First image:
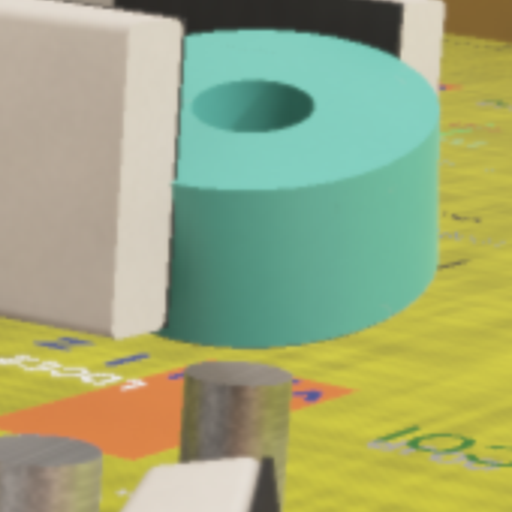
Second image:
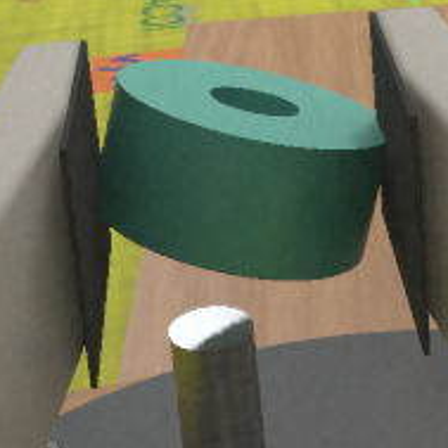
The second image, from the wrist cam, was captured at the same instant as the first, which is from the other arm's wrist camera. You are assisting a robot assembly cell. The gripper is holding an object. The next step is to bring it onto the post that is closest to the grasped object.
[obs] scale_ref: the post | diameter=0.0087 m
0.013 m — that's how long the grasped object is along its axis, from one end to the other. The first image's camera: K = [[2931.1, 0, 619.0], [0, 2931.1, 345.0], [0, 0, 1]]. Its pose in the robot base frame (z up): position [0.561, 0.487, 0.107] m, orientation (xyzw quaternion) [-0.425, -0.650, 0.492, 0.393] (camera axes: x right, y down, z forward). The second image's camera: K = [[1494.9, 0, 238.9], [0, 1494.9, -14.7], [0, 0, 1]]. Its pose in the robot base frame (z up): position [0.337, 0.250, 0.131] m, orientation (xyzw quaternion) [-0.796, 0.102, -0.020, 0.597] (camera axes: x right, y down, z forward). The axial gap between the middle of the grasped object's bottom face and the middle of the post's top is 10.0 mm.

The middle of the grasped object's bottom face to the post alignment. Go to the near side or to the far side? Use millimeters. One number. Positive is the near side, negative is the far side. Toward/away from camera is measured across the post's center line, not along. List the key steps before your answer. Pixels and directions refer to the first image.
The first image: leading end at (256, 260), post at (238, 373)
The second image: leading end at (228, 224), post at (211, 328)
Let g be the gap along the axis, d the offset away from the first image's camera, and s the offset to the right in the first image
s ≈ 0.8 mm
In the first image it looks 8.9 mm out along the axis: 0.97 g + 0.23 d = 8.9
In the second image it looks 2.9 mm across the axis (right is positive): -0.85 d - 0.53 s = 2.9
Solving: g = 10.1 mm, d = -3.9 mm
So: -3.9

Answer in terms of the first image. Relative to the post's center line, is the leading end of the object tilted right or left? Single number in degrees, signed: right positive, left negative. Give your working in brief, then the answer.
Leading end at (256, 260)
10 mm back along its center line: (254, 145)
If it were straight, that would be at (265, 134)
The difference has a component of 10.7 px left
At about 13.09 px/mm, that's 10.7 / 13.09 = 0.8 mm
Its top leans asin(0.8 / 10) = 5° that way, so its leading end points right
So: 5

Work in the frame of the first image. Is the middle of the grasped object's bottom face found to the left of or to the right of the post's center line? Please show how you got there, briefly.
Leading end at (256, 260), post at (238, 373)
Gap along the axis ≈ 10.0 mm
Pushed straight on, it lands at (248, 385)
Its miss has a component of 10.2 px right
Scale that way ≈ 12.67 px/mm
Offset = 10.2 / 12.67 = 0.8 mm
So: right

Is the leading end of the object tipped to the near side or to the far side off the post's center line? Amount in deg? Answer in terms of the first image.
far side, 17°
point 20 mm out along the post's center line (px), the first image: (255, 126)
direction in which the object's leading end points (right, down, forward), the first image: [-0.04, 0.87, 0.50]
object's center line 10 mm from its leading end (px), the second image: (247, 132)
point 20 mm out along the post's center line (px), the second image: (191, 148)
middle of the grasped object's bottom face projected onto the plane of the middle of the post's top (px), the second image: (236, 311)
